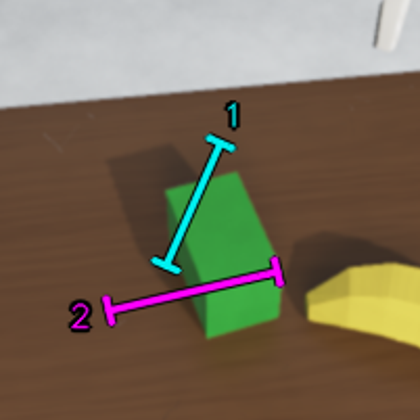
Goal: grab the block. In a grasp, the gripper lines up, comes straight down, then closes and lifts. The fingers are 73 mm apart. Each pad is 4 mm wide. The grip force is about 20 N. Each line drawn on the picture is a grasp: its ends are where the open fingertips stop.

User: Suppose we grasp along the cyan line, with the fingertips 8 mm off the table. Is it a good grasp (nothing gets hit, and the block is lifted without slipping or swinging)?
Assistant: No
